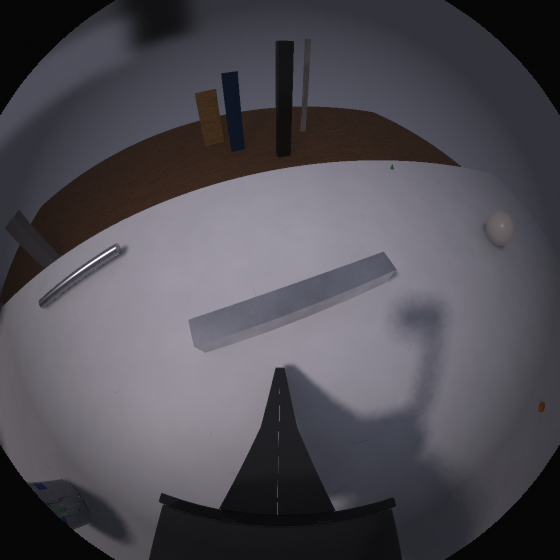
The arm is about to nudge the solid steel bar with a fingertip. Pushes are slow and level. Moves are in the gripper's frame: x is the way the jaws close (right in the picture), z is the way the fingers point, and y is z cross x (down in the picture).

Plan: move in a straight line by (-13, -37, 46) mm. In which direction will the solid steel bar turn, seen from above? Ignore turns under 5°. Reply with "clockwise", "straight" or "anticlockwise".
clockwise

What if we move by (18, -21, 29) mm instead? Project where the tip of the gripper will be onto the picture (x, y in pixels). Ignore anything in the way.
(303, 328)

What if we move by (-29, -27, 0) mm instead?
(237, 344)
